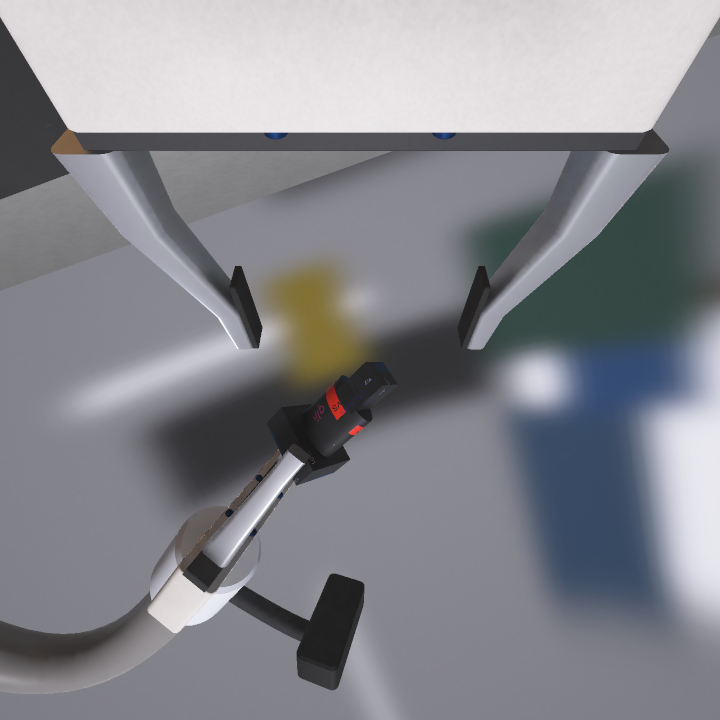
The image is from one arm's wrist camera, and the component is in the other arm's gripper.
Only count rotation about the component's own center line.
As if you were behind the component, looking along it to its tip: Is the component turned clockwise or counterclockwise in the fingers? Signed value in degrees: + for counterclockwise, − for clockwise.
28
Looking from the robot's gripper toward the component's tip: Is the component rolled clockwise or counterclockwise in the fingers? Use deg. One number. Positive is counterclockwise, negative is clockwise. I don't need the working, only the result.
28
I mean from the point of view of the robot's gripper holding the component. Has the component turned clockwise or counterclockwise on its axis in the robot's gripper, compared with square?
Counterclockwise
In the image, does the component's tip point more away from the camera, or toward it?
Toward
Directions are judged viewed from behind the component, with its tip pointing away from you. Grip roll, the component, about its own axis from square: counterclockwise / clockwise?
Counterclockwise
